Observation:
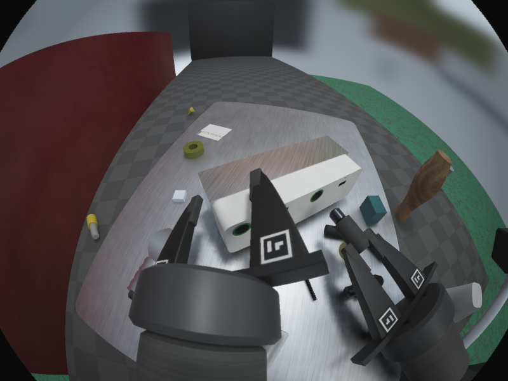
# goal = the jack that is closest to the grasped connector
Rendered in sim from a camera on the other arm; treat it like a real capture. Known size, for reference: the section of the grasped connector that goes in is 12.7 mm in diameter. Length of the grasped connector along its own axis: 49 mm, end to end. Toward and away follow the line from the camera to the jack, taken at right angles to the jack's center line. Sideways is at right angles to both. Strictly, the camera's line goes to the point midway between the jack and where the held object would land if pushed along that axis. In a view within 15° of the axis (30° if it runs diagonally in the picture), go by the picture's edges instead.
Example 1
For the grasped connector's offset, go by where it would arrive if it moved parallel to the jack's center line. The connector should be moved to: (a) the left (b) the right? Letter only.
a
